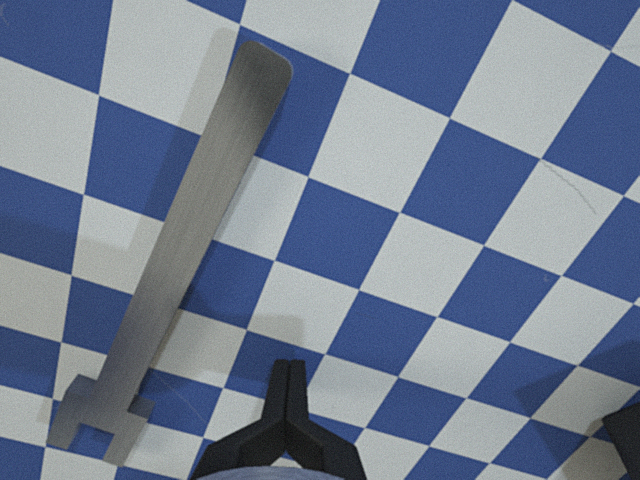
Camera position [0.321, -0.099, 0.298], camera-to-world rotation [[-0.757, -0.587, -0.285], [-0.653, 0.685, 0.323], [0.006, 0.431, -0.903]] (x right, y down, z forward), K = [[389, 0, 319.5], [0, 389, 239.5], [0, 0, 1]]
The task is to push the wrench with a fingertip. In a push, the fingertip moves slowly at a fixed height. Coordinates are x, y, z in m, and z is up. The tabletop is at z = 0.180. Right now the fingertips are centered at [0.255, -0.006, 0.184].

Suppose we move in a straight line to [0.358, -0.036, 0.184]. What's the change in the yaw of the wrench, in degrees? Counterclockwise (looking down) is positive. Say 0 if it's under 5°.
28
